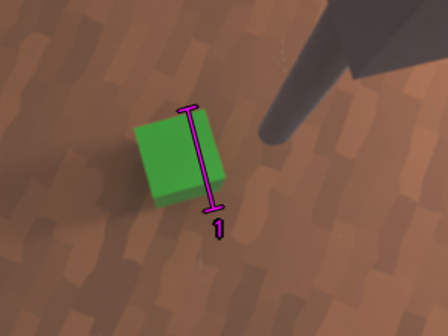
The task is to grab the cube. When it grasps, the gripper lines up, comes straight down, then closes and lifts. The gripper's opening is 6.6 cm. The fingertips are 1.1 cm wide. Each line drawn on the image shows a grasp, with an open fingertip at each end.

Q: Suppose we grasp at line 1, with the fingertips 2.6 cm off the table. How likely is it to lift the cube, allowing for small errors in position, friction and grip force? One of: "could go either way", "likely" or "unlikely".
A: likely
